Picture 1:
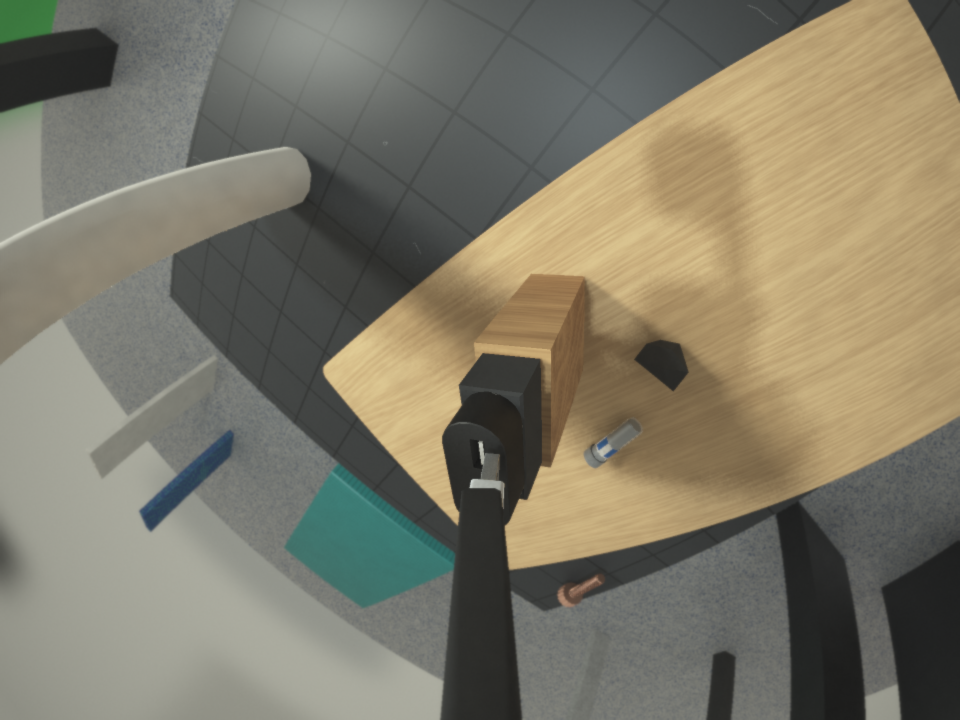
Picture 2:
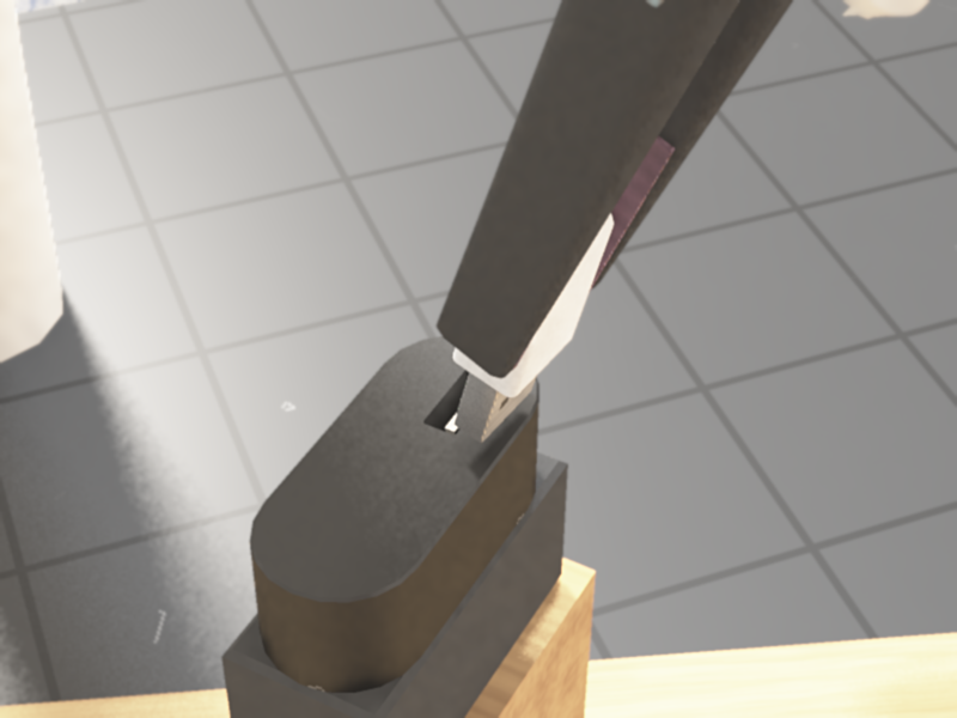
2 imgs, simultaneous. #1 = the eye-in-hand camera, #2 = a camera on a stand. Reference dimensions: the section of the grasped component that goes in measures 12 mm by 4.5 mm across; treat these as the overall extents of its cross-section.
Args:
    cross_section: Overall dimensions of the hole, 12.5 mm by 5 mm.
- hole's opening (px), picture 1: (478, 454)
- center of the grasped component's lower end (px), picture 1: (492, 466)
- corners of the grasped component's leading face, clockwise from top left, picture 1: (485, 452), (499, 453), (498, 480), (485, 479)
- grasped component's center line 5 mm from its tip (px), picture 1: (490, 478)
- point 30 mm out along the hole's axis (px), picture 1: (438, 524)
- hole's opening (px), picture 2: (461, 400)
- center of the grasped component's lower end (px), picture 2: (492, 407)
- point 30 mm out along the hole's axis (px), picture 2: (461, 220)
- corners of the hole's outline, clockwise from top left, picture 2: (468, 366), (500, 378), (455, 435), (421, 422)
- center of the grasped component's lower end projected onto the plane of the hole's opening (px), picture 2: (492, 421)
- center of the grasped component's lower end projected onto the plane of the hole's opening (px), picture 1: (494, 461)
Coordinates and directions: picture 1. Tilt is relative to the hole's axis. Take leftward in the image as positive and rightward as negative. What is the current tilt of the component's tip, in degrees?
12.7°
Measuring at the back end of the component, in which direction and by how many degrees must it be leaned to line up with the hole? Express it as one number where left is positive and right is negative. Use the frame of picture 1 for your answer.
+12.7°
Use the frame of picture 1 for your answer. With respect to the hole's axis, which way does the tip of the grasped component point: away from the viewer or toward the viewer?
away
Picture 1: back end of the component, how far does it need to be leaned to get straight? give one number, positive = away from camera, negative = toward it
+4.5°
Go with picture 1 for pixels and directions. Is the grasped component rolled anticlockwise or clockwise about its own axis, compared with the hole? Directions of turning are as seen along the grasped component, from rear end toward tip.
clockwise
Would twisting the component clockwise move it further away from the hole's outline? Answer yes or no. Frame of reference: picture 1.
Yes
